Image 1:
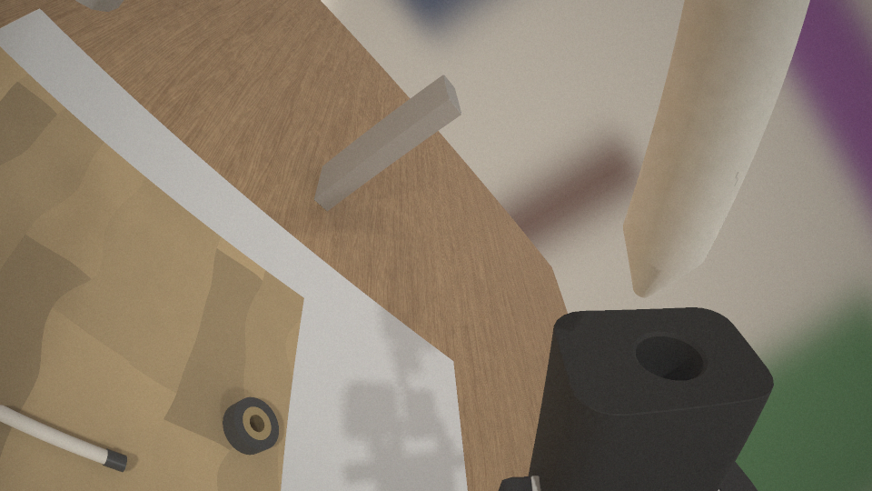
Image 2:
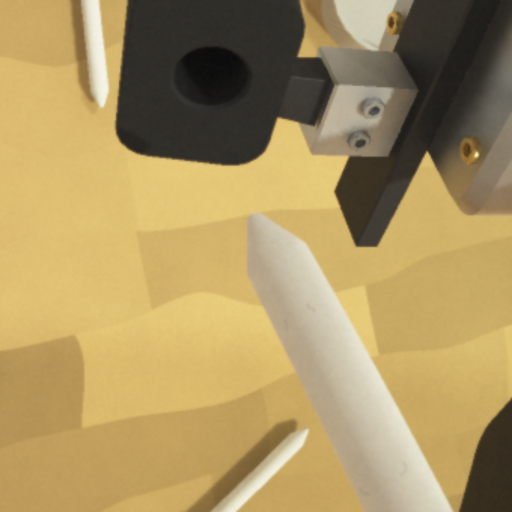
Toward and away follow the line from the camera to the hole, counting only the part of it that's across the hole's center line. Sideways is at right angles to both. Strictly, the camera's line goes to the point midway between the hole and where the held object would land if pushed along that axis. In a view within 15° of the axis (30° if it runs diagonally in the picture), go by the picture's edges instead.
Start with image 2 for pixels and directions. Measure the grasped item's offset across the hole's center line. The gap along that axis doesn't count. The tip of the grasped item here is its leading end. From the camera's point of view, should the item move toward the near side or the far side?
Toward the near side.

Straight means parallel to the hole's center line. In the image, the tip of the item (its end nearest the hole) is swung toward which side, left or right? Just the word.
left

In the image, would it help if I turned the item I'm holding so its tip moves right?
Yes

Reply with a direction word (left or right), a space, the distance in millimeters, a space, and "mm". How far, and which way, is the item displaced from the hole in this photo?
right 4.3 mm

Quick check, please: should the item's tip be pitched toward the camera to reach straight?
No
